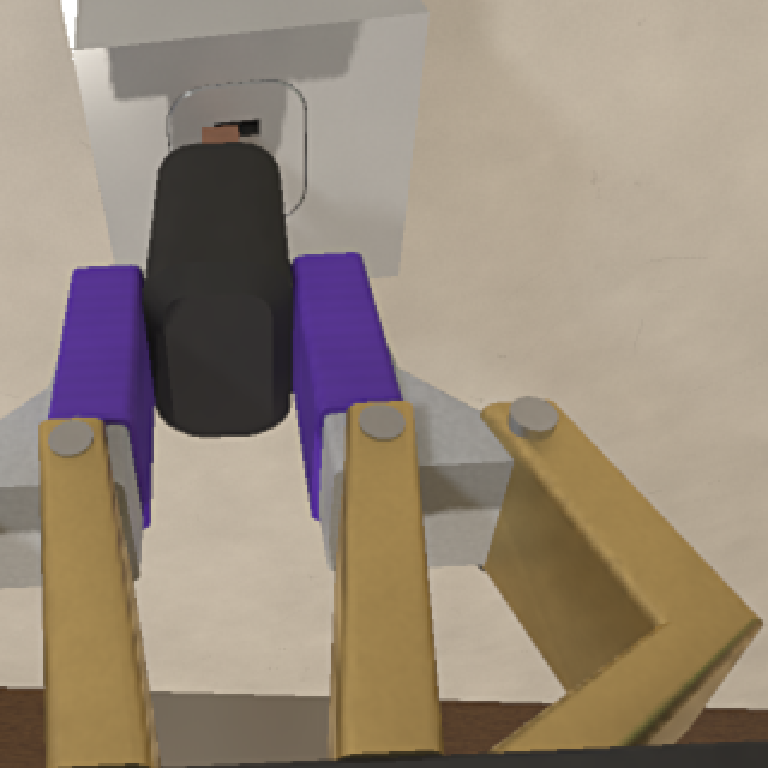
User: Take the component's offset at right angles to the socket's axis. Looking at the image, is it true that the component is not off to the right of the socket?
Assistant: Yes
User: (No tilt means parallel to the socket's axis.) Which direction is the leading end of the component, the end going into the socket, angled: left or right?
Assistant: right
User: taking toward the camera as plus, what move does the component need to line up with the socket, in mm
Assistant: -2 mm
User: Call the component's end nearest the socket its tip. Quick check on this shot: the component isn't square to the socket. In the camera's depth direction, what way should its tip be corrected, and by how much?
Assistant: Toward the camera, 5.1°
